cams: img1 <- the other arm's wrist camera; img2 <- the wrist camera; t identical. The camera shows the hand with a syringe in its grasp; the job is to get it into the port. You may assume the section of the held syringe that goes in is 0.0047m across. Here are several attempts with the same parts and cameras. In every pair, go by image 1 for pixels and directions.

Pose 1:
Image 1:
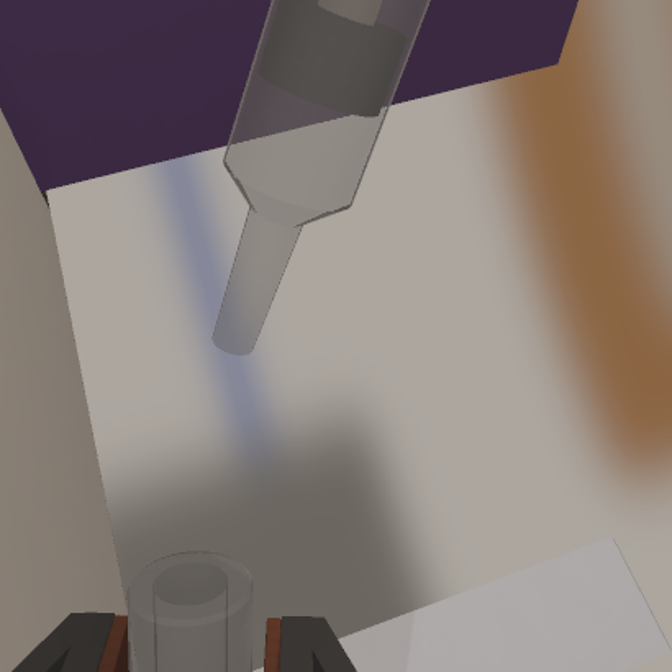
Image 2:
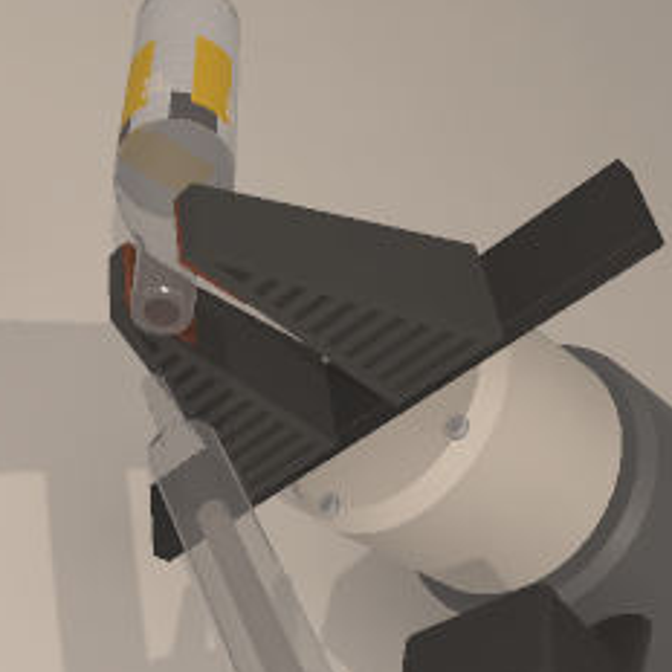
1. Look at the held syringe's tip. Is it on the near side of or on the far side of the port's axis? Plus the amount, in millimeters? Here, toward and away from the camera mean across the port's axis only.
far side, 2.7 mm
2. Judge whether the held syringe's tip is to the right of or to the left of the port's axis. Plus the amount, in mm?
right, 3.7 mm
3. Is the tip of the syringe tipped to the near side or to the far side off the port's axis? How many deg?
far side, 14 degrees
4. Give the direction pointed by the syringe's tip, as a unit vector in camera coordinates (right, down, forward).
[-0.34, 0.86, 0.38]

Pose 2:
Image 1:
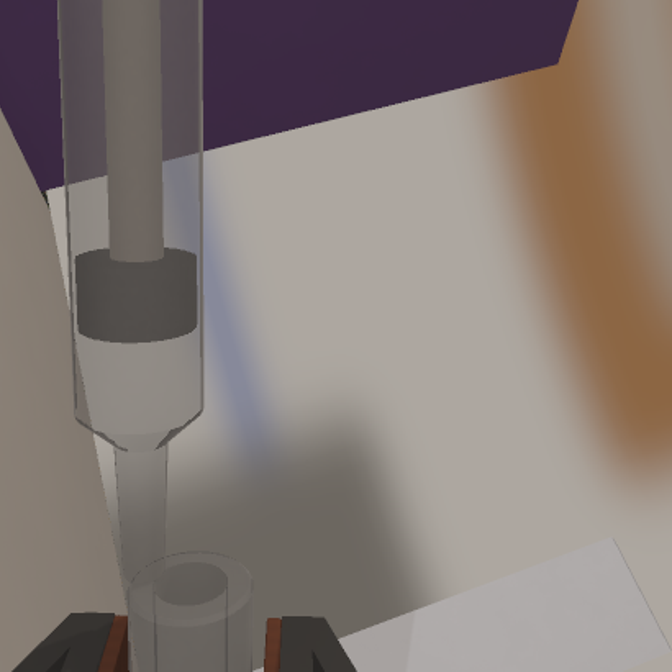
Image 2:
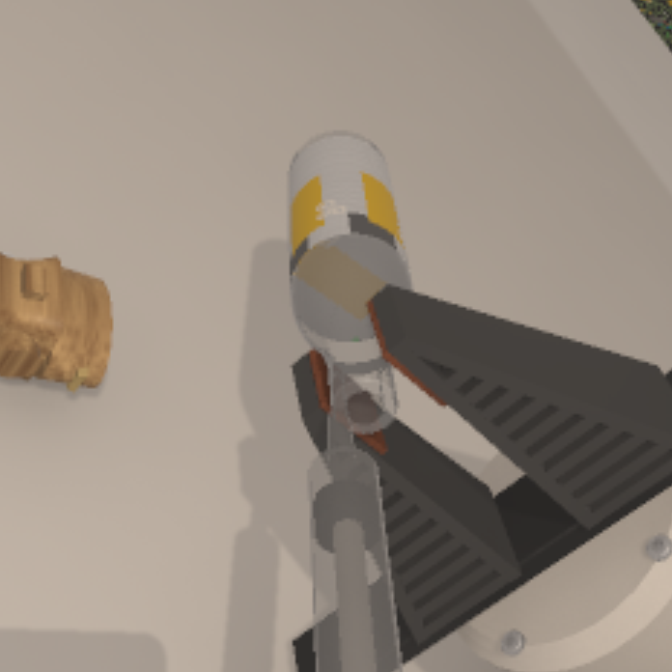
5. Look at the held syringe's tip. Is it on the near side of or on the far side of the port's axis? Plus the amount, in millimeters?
far side, 2.3 mm
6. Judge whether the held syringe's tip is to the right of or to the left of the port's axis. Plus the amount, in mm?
left, 4.2 mm
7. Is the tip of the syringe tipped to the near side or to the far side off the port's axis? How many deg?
0 degrees
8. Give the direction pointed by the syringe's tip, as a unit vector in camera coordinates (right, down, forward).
[-0.03, 0.98, 0.21]

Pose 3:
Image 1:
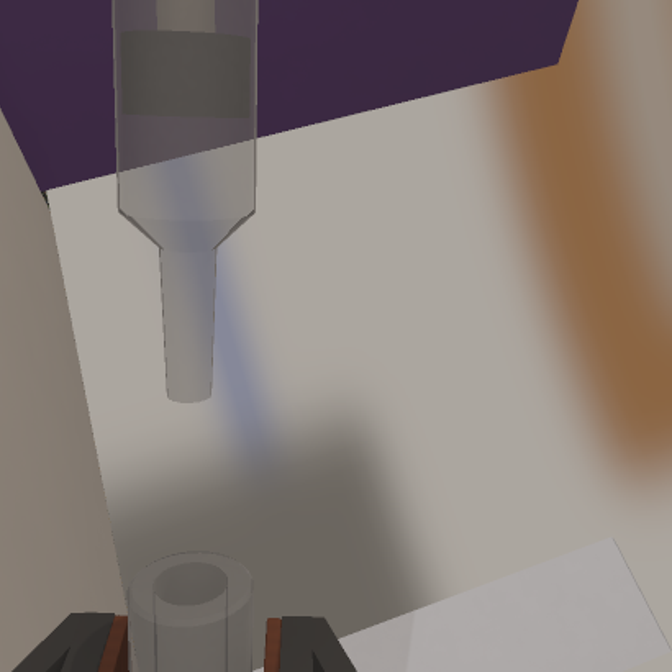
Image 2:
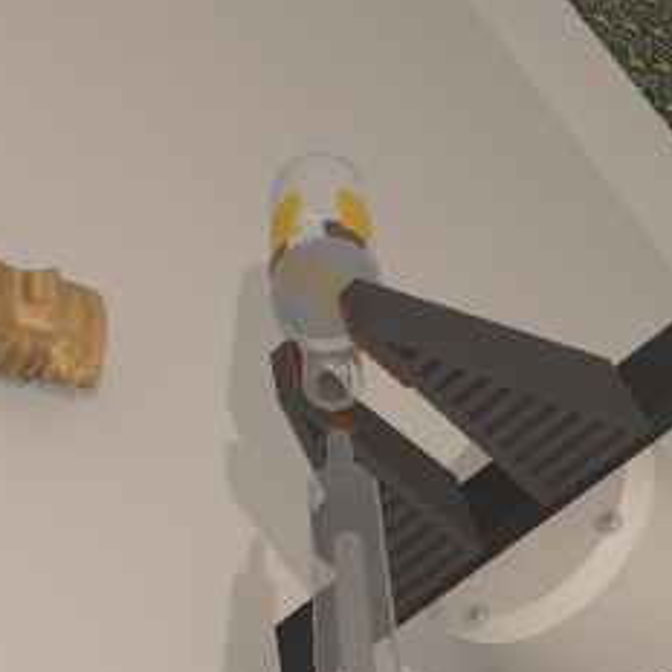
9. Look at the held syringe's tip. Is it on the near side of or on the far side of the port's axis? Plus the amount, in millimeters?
0.0 mm
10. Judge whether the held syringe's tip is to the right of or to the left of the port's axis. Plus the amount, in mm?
0.0 mm
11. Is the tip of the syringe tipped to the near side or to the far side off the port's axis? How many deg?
0 degrees
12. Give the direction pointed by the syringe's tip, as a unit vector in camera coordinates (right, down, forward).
[-0.03, 0.98, 0.21]

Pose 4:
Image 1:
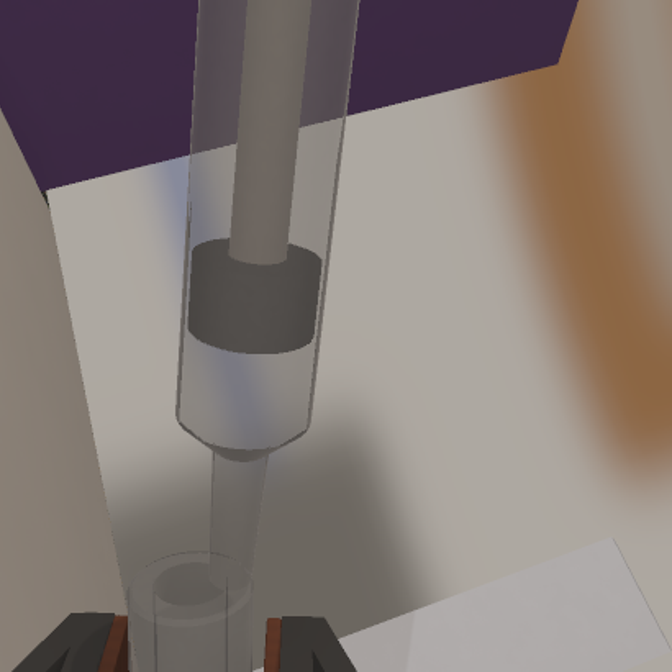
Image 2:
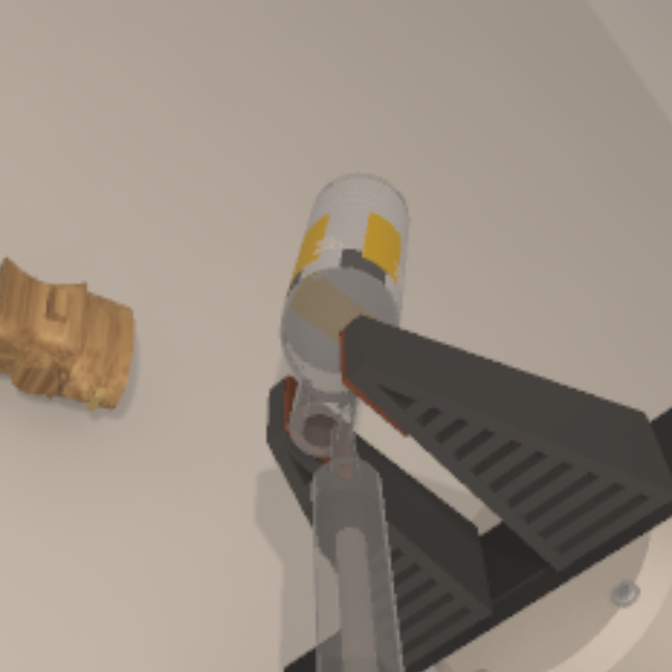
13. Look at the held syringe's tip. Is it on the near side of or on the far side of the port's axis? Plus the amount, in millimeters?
near side, 2.3 mm
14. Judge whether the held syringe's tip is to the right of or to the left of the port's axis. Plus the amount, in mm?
right, 3.4 mm
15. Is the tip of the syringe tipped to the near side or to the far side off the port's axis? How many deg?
far side, 6 degrees
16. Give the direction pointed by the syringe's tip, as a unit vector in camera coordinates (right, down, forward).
[-0.11, 0.95, 0.30]

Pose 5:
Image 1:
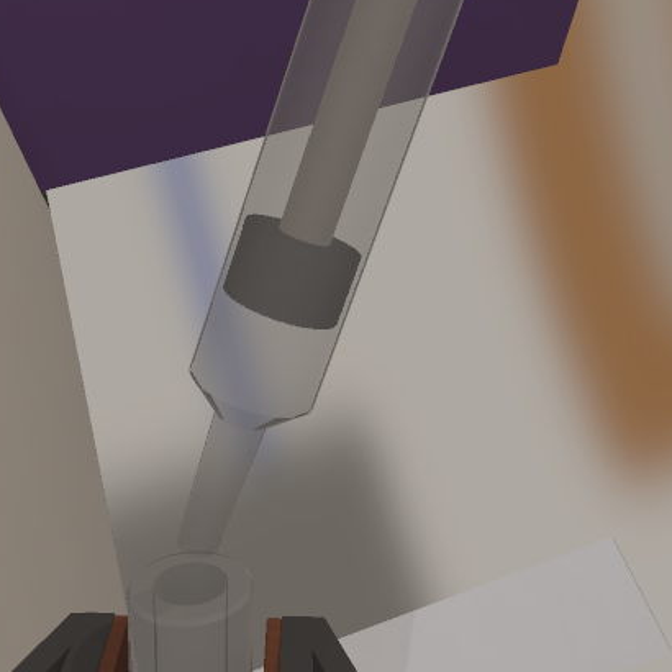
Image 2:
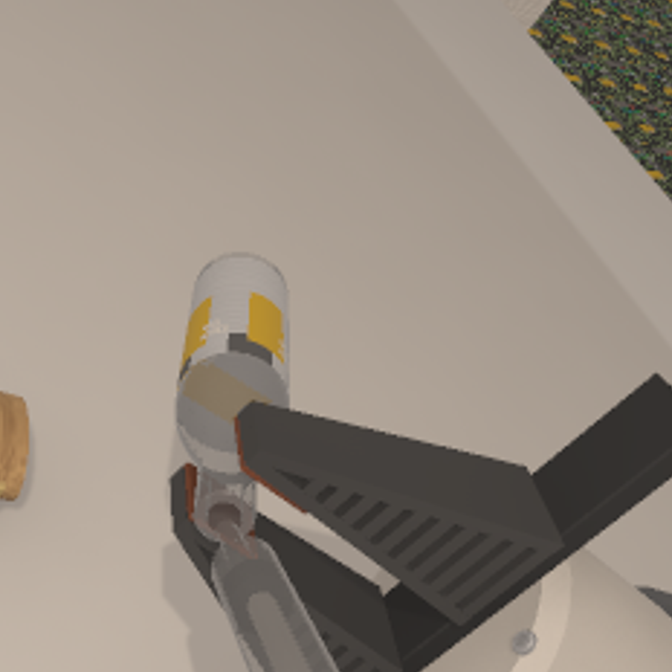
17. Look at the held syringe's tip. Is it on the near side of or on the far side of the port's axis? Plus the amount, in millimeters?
near side, 0.3 mm
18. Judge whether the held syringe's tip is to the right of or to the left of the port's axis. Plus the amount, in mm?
right, 0.6 mm
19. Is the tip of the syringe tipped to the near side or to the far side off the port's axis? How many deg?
far side, 4 degrees
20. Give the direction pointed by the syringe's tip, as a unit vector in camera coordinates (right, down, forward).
[-0.33, 0.92, 0.21]

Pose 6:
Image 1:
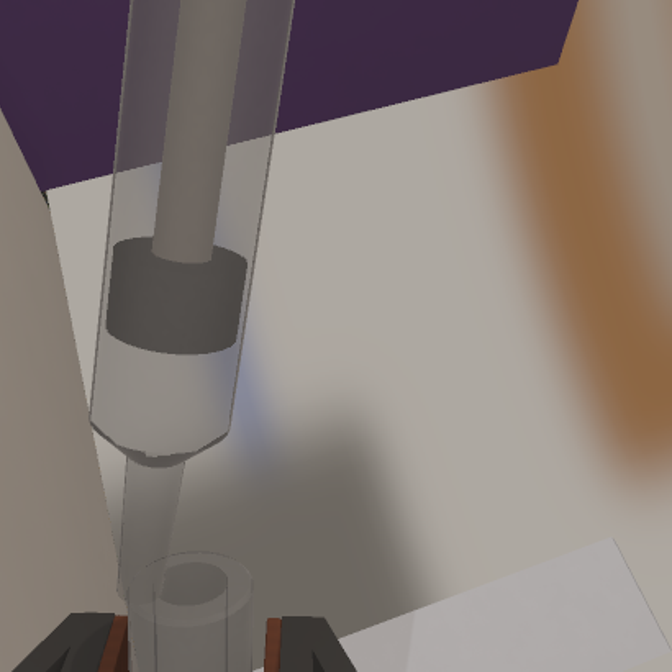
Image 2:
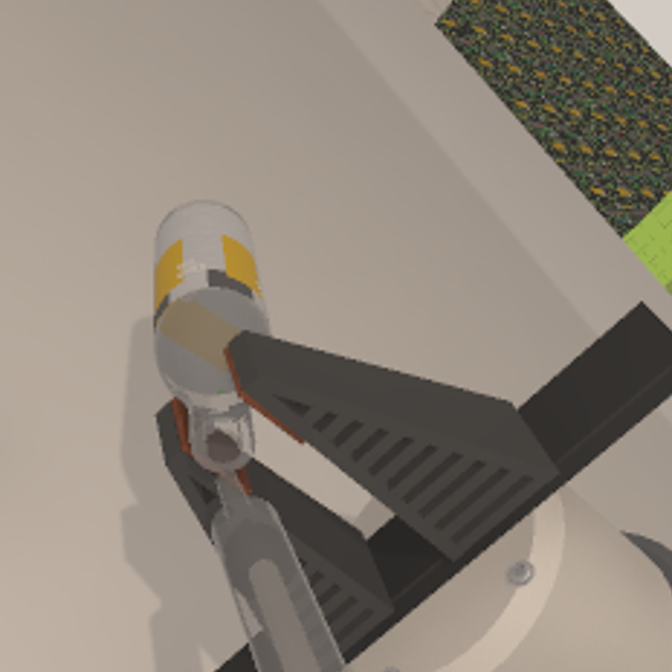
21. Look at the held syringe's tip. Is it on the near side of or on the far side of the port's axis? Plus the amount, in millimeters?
near side, 3.5 mm
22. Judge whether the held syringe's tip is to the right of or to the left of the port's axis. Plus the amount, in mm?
left, 4.4 mm
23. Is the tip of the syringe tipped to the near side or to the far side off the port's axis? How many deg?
far side, 4 degrees
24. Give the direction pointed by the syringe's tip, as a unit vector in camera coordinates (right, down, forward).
[-0.17, 0.95, 0.26]
